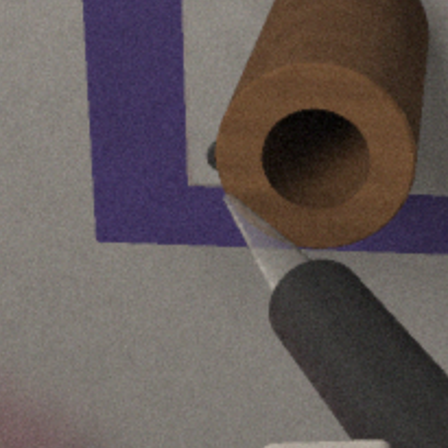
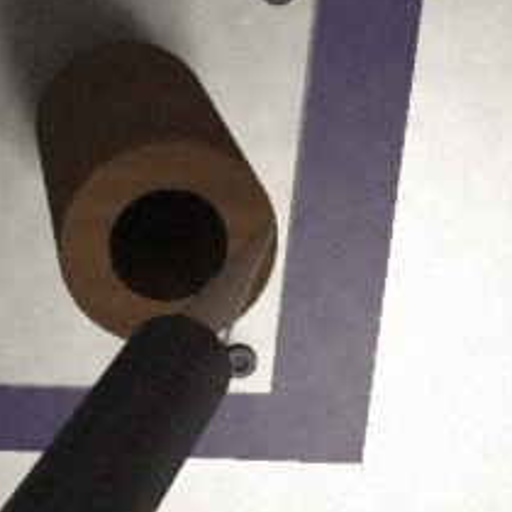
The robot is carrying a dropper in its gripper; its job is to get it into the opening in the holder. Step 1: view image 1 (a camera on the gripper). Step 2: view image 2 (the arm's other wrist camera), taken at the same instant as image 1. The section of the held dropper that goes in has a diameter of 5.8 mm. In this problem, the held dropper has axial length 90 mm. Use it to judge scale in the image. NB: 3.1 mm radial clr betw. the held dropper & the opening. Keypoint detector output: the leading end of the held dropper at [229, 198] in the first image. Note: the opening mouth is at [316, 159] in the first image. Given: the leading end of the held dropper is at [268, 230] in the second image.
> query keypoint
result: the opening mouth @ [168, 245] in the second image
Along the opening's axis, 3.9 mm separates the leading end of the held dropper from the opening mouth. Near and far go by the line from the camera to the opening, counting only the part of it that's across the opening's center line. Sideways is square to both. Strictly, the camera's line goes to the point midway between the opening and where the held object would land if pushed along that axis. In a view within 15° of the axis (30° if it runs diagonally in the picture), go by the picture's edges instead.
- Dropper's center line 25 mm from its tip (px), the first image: [294, 278]
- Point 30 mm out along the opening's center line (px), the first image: [284, 279]
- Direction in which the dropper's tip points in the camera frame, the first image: [-0.41, -0.29, 0.87]
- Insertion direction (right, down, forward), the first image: [-0.02, -0.38, 0.93]
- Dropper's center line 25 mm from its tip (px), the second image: [200, 331]
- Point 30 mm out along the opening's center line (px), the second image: [211, 360]
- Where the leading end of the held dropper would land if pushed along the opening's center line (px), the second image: [261, 217]
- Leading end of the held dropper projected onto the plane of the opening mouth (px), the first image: [234, 184]
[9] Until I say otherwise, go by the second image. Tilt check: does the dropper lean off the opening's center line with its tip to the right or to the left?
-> Right
